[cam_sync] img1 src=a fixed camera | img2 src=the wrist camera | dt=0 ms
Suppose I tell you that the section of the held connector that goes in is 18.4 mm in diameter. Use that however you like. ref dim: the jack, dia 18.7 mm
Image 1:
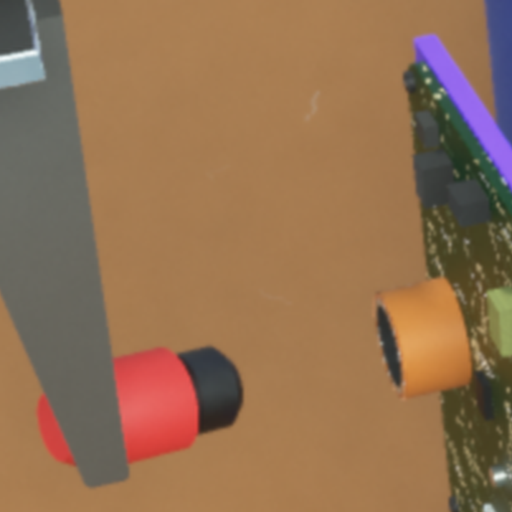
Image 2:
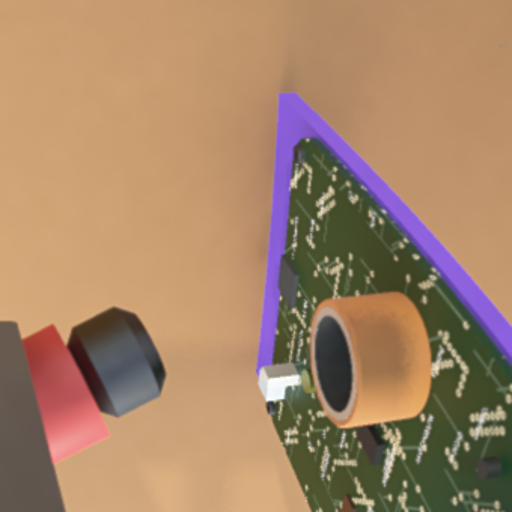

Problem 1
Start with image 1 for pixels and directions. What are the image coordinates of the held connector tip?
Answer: (228, 384)

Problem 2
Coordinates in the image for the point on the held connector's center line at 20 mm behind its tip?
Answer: (147, 404)

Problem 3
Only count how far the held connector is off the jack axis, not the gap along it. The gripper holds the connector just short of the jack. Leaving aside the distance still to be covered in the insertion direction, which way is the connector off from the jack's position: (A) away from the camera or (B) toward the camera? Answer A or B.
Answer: A

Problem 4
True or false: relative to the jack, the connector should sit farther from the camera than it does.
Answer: False

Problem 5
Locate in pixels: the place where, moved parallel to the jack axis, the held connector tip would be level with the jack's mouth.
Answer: (383, 348)

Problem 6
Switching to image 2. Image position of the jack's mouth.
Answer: (333, 363)

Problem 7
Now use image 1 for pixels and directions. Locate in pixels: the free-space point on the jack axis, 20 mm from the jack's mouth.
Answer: (301, 366)

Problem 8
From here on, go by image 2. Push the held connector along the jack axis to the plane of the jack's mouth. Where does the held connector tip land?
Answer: (328, 322)

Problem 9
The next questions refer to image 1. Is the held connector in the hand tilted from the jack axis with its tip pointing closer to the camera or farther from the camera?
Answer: Farther

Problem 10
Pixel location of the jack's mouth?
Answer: (389, 346)

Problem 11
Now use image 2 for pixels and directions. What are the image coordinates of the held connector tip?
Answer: (149, 344)

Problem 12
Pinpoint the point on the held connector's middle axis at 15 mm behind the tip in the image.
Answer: (76, 382)

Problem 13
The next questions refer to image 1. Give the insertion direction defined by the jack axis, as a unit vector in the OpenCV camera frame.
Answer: [0.93, -0.24, 0.29]

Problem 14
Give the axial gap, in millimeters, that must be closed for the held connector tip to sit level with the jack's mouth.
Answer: 35.3 mm

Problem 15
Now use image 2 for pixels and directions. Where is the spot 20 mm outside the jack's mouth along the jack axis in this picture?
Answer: (235, 377)
